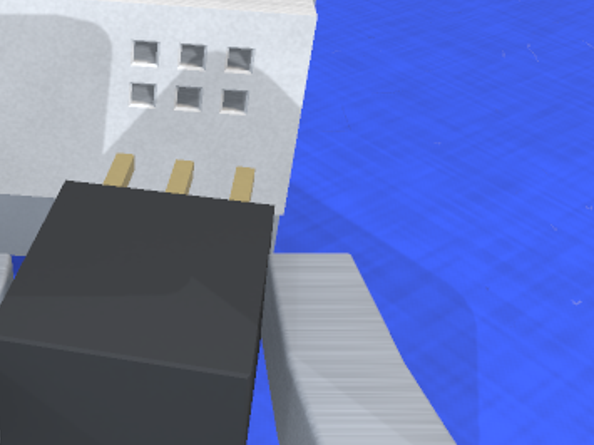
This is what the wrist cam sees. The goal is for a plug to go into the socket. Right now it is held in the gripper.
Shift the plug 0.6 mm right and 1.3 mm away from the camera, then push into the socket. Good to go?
Not yet. Swing the plug's rear end 9° right, pivoting on its tip. Twist it 3° clockwise, as seen from its rear end. Then make that move, and guide it straight in.
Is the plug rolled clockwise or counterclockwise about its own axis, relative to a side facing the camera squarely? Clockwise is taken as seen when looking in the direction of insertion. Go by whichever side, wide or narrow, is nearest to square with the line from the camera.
counterclockwise
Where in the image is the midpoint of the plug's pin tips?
(183, 193)
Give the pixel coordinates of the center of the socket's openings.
(190, 78)
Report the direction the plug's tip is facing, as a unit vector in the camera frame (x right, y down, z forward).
[0.21, -0.51, 0.84]
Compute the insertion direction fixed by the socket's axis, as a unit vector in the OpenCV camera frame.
[0.06, -0.52, 0.85]
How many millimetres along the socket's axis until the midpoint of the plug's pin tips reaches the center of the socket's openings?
37.1 mm
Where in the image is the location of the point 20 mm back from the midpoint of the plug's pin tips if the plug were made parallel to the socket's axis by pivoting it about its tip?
(181, 290)
